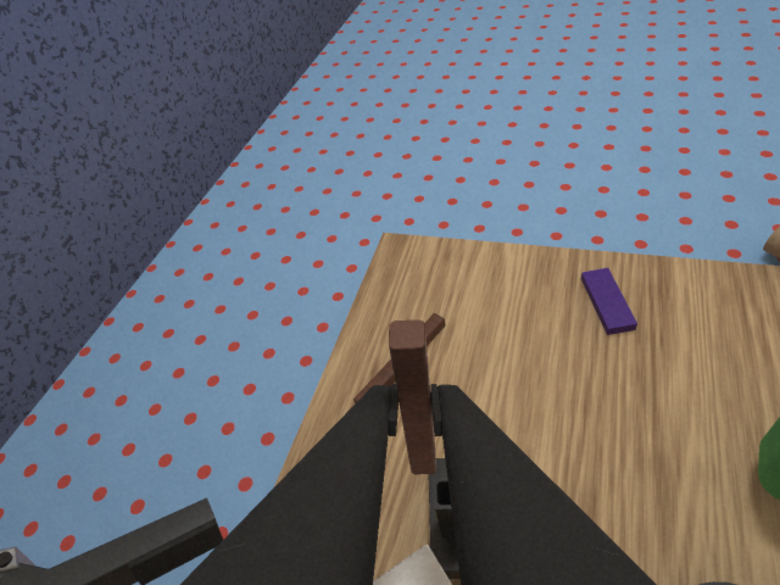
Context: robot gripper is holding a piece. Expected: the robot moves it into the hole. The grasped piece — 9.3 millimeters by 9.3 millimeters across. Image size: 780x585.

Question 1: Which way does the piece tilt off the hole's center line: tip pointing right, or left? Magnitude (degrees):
Left, 3°

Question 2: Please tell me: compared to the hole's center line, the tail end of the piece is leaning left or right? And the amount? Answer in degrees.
Right, 3°

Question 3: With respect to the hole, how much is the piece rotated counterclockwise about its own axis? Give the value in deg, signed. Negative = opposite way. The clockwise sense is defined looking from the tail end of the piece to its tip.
0

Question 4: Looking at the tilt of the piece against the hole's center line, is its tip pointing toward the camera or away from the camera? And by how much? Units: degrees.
Away, 1°

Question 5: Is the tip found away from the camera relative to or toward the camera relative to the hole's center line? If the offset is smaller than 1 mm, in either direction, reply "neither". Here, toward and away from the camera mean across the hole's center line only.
Toward

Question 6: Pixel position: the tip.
(423, 462)

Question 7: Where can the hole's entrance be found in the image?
(448, 492)

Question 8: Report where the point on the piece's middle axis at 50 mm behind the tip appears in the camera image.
(414, 390)

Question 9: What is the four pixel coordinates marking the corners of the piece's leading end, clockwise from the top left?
(410, 450), (435, 449), (436, 474), (410, 474)

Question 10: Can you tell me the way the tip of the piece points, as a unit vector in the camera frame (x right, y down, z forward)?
[0.10, 0.66, 0.75]

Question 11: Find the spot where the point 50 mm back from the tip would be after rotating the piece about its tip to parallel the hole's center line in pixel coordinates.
(403, 391)

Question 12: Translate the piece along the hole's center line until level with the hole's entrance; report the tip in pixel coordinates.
(434, 502)
